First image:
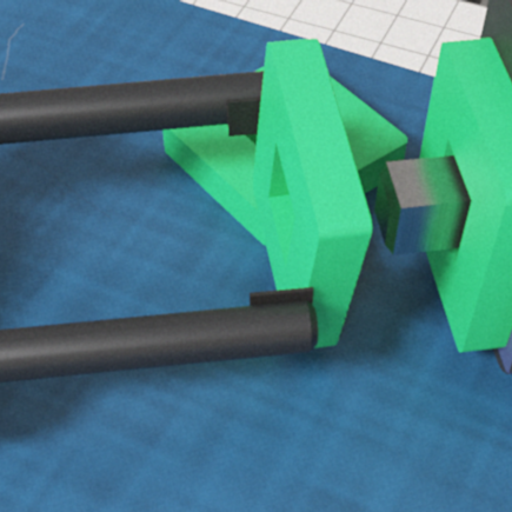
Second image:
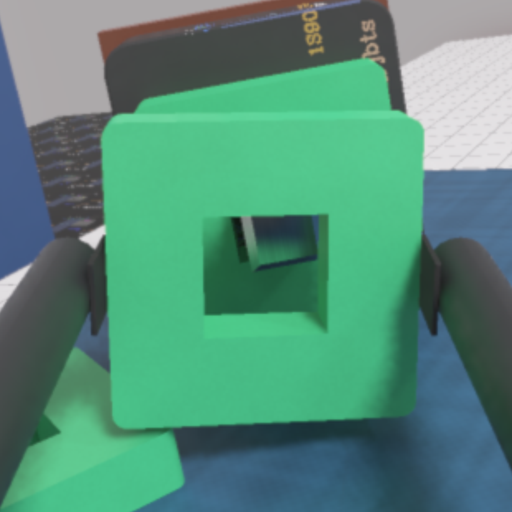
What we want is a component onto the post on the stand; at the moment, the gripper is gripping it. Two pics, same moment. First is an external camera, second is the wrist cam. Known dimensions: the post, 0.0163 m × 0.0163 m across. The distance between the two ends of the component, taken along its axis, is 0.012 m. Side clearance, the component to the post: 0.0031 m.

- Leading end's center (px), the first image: (327, 200)
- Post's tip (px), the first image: (382, 209)
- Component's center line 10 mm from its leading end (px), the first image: (288, 205)
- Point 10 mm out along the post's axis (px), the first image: (343, 213)
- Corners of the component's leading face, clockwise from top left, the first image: (317, 32), (374, 227), (335, 348), (292, 180)
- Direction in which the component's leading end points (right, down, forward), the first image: [0.98, -0.15, 0.15]
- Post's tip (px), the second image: (284, 231)
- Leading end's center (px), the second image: (260, 257)
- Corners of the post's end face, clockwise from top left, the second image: (249, 208), (308, 197), (318, 254), (260, 264)
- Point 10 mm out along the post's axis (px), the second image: (287, 246)
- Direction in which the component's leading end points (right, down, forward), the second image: [-0.09, -0.19, 0.98]
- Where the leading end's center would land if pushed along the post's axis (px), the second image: (258, 237)
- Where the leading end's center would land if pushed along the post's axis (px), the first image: (377, 195)
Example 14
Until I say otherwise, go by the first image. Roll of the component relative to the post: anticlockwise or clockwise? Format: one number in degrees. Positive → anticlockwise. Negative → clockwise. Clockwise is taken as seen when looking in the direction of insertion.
-10
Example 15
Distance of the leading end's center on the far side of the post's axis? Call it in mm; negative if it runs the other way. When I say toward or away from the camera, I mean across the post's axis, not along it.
4
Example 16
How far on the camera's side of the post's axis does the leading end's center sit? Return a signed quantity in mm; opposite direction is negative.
-4
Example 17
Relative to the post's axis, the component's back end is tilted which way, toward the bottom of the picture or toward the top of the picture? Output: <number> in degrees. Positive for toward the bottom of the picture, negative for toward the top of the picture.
1
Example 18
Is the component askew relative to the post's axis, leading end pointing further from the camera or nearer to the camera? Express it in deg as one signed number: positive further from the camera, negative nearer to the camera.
4
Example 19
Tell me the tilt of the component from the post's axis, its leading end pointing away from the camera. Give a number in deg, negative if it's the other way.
4
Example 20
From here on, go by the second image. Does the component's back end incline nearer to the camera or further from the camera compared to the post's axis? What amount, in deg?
2 deg nearer
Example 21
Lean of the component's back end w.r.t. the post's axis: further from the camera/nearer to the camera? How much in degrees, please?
2 deg nearer
